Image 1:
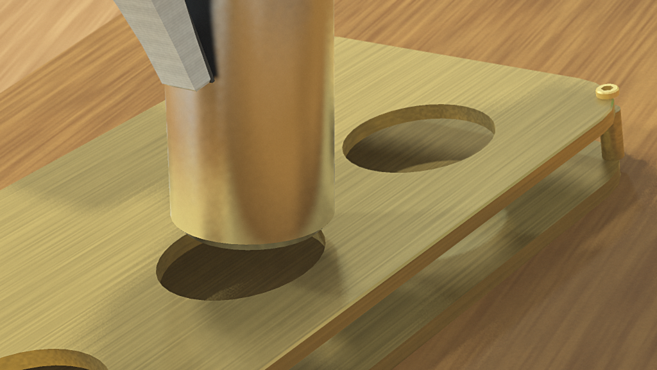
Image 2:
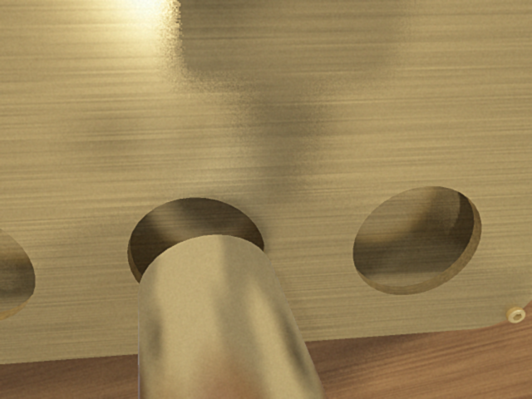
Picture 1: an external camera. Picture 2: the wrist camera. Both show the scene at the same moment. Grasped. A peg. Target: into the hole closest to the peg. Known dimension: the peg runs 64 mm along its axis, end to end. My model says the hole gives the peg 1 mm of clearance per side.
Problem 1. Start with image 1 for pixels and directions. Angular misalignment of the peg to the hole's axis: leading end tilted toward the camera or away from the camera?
Toward
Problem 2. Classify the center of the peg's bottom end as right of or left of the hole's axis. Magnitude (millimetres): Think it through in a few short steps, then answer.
Leading end at (253, 220), hole at (240, 254)
Gap along the axis ≈ 7.0 mm
Pushed straight in, it lands at (259, 252)
Its miss has a component of 19.2 px right
Scale that way ≈ 5.14 px/mm
Offset = 19.2 / 5.14 = 3.7 mm
Answer: Right, 3.7 mm
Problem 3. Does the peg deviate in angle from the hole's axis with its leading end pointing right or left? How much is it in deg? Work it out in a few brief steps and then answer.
Leading end at (253, 220)
30 mm back along its center line: (249, 71)
If it were straight, that would be at (223, 78)
The difference has a component of 27.0 px right
At about 5.42 px/mm, that's 27.0 / 5.42 = 5.0 mm
Its rear end leans asin(5.0 / 30) = 10° that way, so its leading end points left
Answer: Left, 10 degrees
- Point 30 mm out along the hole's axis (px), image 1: (210, 115)
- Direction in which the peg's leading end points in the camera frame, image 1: [0.00, 0.93, 0.37]
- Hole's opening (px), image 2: (197, 257)
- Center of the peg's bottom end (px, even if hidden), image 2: (207, 284)
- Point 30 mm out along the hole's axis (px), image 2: (189, 355)
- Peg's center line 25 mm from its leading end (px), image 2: (226, 375)
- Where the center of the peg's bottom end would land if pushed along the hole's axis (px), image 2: (208, 266)
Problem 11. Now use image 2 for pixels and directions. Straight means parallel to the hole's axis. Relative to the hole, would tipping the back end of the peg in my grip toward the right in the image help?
No
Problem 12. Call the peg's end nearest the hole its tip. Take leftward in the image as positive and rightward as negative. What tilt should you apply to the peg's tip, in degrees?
-10°
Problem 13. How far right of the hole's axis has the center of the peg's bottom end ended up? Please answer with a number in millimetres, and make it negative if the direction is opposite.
2.8
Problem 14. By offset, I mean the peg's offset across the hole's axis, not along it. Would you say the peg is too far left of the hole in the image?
No
